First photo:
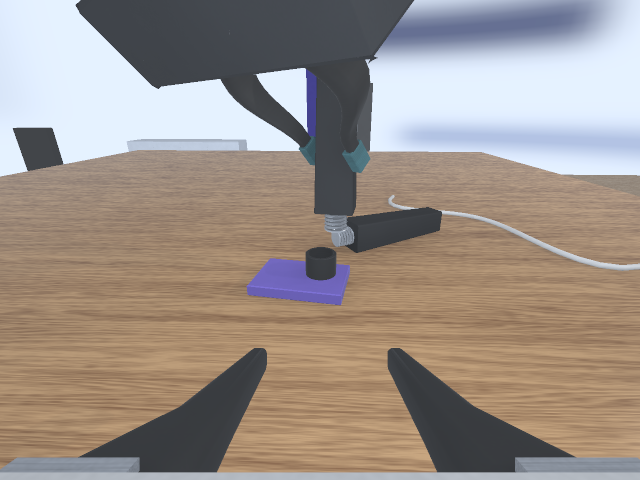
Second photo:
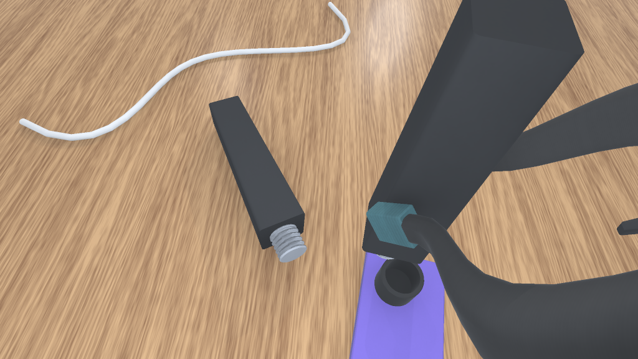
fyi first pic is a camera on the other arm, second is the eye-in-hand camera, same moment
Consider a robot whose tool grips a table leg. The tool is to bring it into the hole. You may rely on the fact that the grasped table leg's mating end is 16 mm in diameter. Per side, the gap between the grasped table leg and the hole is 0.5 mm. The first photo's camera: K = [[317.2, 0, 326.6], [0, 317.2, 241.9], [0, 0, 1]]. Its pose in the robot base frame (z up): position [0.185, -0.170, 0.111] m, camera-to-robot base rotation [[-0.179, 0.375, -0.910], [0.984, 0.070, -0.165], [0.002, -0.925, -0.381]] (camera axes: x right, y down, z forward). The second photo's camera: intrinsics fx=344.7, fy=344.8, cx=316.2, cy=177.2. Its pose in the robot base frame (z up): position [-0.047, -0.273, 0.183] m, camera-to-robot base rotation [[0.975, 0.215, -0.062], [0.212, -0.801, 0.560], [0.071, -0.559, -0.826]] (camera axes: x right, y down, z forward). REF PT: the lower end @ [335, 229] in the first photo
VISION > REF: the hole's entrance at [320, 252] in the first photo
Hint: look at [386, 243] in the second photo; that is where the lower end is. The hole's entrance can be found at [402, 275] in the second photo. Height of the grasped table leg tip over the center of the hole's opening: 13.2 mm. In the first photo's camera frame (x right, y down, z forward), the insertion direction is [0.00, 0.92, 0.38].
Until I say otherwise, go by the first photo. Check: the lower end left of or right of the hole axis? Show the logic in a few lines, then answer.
Lower end at [335, 229], hole at [320, 252]
Gap along the axis ≈ 13.2 mm
Pushed straight in, it lands at [335, 246]
Its miss has a component of 14.5 px right
Scale that way ≈ 1.45 px/mm
Offset = 14.5 / 1.45 = 10.0 mm
Answer: right
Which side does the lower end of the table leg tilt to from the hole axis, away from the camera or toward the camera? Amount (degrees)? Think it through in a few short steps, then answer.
If it were straight, the table leg would be seen about 70° from end-on
It's seen about 70° from end-on
Its top leans 70 - 70 = 0°
Answer: 0°
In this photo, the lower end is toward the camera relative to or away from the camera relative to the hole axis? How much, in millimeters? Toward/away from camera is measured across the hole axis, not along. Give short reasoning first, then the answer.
The first photo: lower end at [335, 229], hole at [320, 252]
The second photo: lower end at [386, 243], hole at [402, 275]
Let g be the gap along the axis, d the offset away from the first photo's camera, and s the offset to the right in the first photo
s ≈ 10.0 mm
In the first photo it looks 16.2 mm out along the axis: 0.91 g + 0.41 d - 0.01 s = 16.2
In the second photo it looks 6.1 mm out along the axis: 0.43 g - 0.61 d + 0.67 s = 6.1
Solving: g = 13.3 mm, d = 10.3 mm
Answer: away, 10.3 mm
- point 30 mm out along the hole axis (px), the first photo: [320, 210]
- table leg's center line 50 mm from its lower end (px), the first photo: [336, 154]
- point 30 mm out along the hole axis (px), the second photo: [423, 252]
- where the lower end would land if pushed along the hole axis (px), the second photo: [380, 254]
